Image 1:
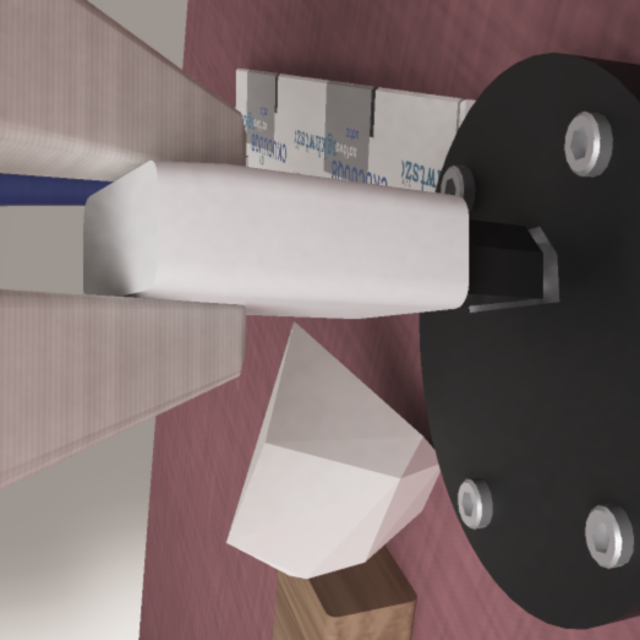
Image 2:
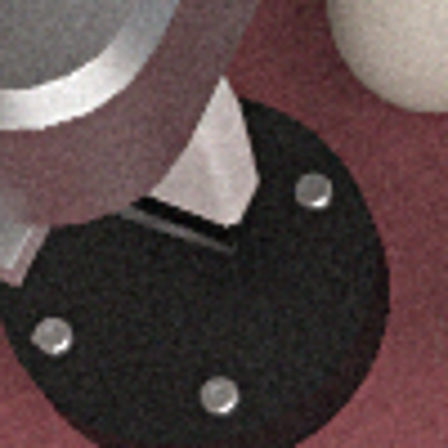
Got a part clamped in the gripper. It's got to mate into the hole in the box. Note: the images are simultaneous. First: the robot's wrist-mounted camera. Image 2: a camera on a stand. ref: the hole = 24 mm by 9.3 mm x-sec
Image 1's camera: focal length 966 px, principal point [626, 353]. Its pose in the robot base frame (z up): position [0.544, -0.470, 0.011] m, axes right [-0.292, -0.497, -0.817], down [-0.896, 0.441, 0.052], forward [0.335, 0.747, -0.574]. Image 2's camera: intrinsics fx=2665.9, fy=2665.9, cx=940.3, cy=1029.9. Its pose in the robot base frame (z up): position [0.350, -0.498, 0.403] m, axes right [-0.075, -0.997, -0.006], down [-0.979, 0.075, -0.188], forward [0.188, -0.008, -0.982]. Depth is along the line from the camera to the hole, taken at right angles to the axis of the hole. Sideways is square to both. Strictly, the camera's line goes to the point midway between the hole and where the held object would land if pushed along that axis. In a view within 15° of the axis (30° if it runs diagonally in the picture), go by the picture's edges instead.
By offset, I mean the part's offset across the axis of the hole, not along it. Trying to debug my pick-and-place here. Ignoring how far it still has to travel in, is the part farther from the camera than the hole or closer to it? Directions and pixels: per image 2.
Closer
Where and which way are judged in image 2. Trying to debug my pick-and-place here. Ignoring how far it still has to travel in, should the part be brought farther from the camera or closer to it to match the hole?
Farther
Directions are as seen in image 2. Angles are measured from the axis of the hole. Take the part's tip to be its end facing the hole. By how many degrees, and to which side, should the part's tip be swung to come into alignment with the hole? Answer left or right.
7 degrees, right
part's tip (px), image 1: [488, 269]
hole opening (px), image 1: [509, 271]
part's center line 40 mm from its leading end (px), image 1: [141, 240]
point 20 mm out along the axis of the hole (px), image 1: [356, 271]
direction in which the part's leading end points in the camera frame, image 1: [0.75, 0.01, 0.66]
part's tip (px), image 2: [183, 204]
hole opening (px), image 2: [182, 212]
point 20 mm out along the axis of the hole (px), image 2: [150, 156]
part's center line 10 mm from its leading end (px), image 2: [174, 176]
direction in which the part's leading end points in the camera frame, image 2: [-0.12, 0.21, 0.97]
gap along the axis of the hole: 3.5 mm
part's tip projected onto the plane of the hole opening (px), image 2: [188, 213]
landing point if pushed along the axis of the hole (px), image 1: [513, 269]
